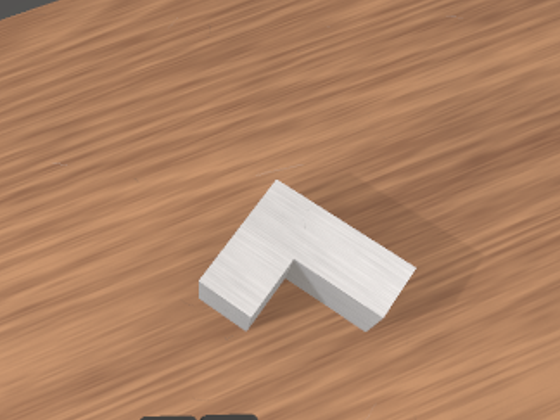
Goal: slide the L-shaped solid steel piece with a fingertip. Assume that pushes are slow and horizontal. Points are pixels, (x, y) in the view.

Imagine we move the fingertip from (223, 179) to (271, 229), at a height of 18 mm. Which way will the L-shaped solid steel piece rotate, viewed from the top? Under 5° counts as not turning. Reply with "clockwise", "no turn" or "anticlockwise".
no turn
